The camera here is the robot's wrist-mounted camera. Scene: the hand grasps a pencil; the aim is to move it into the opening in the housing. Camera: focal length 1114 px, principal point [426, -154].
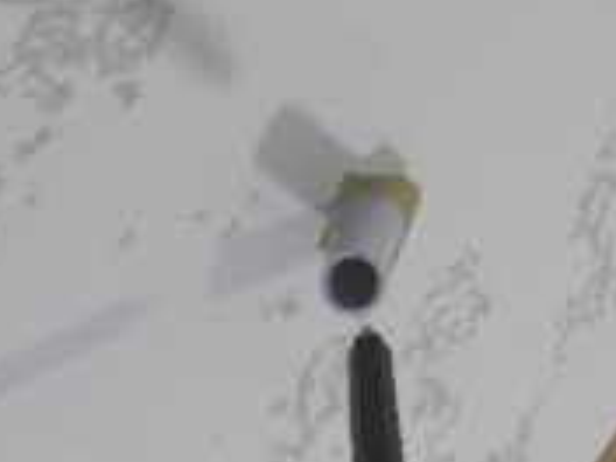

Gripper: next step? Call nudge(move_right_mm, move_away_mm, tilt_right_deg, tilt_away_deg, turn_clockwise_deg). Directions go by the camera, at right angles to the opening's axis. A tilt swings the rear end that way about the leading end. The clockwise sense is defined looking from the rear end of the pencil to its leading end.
nudge(-5.0, 0.1, -8, -2, 0)

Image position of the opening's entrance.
[353, 283]

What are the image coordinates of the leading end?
[366, 324]

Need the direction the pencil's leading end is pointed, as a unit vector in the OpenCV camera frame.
[-0.09, -0.06, 0.99]

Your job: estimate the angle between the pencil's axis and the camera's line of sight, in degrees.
27

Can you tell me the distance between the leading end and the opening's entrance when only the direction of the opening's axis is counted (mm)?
20.6

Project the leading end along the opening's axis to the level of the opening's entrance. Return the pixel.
[374, 287]

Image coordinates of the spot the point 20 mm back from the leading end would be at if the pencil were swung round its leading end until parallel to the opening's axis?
[358, 366]

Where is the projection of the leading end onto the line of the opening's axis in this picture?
[344, 319]
